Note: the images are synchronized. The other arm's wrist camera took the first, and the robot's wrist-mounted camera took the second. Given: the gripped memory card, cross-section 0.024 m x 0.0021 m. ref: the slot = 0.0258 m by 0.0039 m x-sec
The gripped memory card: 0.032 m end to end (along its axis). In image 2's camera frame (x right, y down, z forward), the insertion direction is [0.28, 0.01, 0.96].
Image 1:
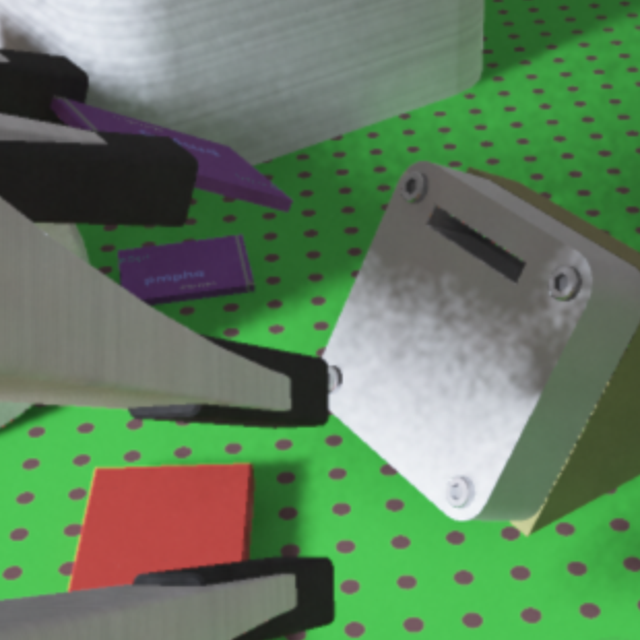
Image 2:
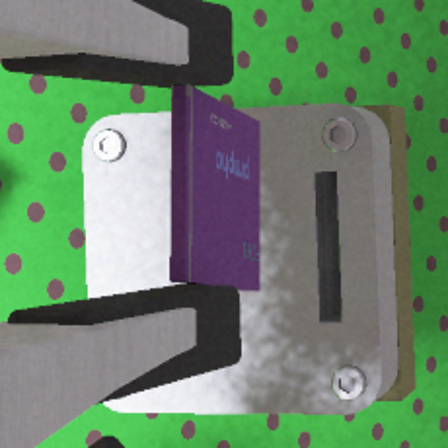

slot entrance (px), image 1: [474, 243]
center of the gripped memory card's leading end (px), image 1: [258, 178]
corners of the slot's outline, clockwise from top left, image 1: [435, 205], [525, 263], [515, 283], [426, 224]
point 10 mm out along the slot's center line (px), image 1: [436, 233]
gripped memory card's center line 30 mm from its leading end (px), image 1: [89, 131]
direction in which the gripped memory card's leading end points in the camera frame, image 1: [0.80, 0.09, 0.60]
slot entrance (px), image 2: [327, 247]
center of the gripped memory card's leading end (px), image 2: [253, 206]
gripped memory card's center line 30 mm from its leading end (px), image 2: [183, 183]
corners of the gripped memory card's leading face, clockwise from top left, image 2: [246, 122], [260, 122], [260, 291], [245, 291]
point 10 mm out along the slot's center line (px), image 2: [314, 249]
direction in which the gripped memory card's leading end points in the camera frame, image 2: [0.29, 0.12, 0.95]
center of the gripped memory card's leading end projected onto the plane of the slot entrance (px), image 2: [324, 200]
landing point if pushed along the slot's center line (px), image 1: [446, 226]
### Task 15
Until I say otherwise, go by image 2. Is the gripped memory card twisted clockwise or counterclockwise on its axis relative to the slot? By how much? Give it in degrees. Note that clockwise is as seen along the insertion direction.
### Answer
clockwise, 1°
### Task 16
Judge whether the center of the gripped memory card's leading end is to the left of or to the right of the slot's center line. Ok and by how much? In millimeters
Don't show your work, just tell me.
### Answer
left, 1 mm
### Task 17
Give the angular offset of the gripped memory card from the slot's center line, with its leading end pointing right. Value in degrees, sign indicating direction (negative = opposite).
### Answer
1
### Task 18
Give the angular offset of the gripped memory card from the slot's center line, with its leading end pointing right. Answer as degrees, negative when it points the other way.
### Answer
1
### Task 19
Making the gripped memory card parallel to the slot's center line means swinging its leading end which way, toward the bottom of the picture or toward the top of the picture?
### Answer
up
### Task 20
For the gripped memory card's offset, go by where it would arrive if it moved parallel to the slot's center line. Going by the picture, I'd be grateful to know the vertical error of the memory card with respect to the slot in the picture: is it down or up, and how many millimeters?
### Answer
Up, 8 mm
